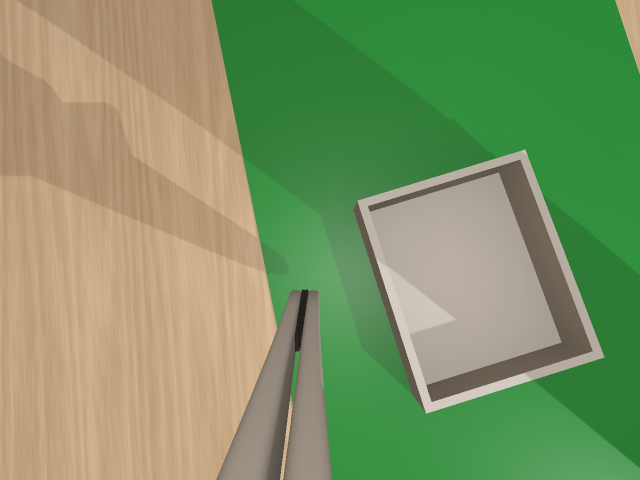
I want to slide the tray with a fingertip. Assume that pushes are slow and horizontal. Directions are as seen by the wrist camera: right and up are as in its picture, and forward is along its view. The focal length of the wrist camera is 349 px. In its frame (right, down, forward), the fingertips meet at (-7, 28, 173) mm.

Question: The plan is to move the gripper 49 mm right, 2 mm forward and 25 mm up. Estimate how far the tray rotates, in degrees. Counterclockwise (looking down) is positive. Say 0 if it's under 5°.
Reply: -14

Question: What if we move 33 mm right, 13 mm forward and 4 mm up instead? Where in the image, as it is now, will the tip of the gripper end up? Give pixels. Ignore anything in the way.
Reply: (367, 283)
